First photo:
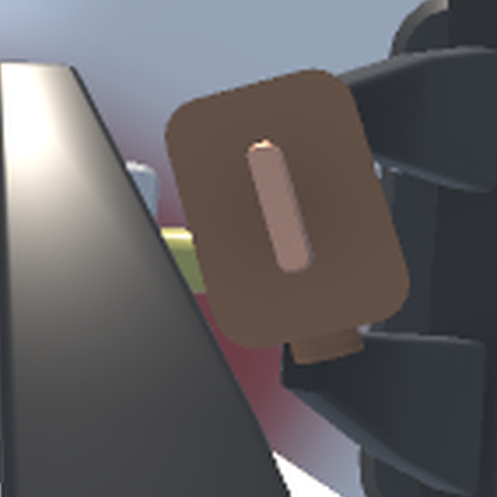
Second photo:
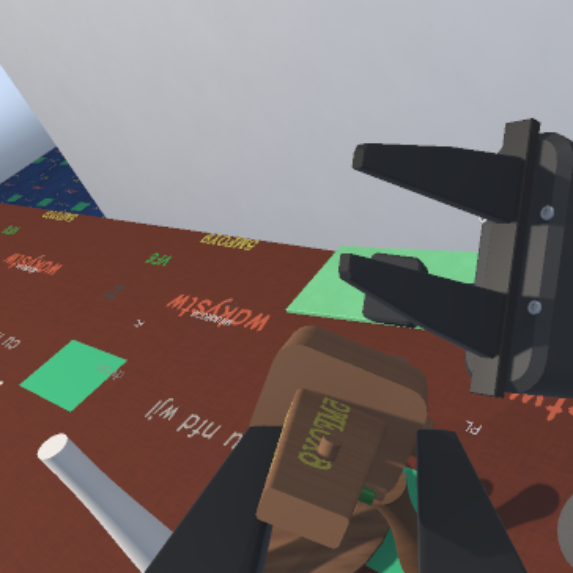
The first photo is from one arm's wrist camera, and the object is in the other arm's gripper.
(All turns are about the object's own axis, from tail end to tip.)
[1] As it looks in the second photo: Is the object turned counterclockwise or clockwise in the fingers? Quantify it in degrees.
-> 21° clockwise
